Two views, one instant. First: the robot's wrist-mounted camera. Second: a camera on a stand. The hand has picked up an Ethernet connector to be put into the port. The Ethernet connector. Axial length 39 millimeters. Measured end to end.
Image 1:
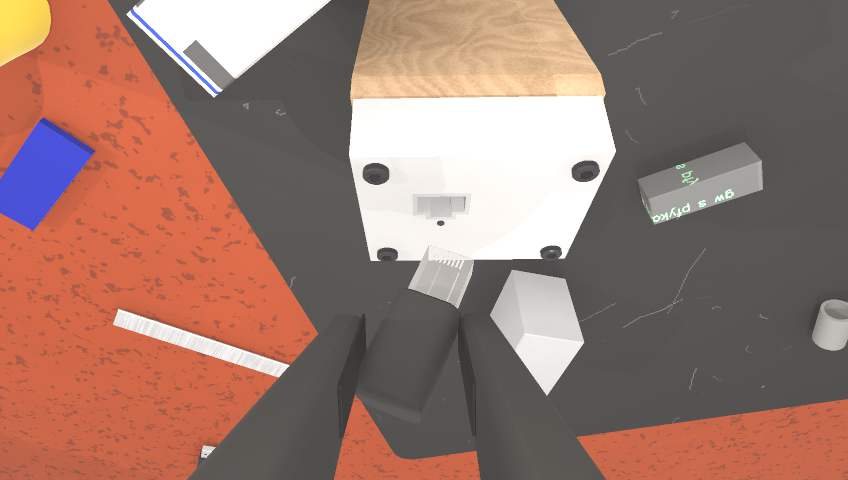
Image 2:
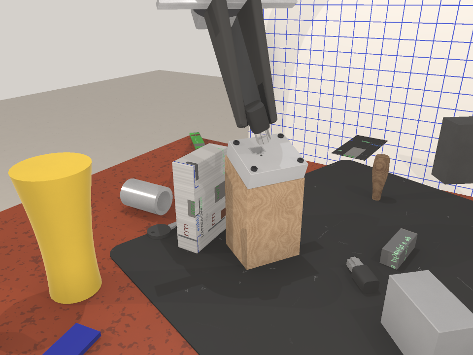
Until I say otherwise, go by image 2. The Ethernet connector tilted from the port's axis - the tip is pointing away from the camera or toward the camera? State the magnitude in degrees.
away, 7°
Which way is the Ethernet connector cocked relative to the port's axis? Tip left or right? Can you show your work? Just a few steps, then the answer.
Tip at (263, 140)
30 mm back along its center line: (256, 114)
If it were straight, that would be at (270, 112)
The difference has a component of 13.3 px left
At about 1.18 px/mm, that's 13.3 / 1.18 = 11.3 mm
Its back end leans asin(11.3 / 30) = 22° that way, so its tip points right
So: right
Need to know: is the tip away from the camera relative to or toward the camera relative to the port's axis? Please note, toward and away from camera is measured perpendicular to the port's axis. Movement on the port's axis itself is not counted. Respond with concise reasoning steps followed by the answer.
Image 2: tip at (263, 140), port at (257, 149)
Image 1: tip at (450, 259), port at (441, 204)
Let g be the gap along the axis, d the offset away from image 2's camera, and s the offset to the right in image 2
s ≈ 4.2 mm
In image 2 it looks 9.1 mm out along the axis: 0.8 g + 0.59 d = 9.1
In image 1 it looks 13.5 mm out along the axis: 0.83 g - 0.45 d + 0.33 s = 13.5
Solving: g = 13.2 mm, d = -2.5 mm
So: toward
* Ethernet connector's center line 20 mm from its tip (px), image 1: (420, 327)
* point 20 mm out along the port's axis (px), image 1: (443, 276)
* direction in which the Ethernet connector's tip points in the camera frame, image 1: [0.37, -0.74, 0.55]
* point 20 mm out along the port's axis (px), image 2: (261, 132)
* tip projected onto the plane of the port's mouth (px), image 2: (261, 152)
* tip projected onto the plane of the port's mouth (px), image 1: (449, 214)
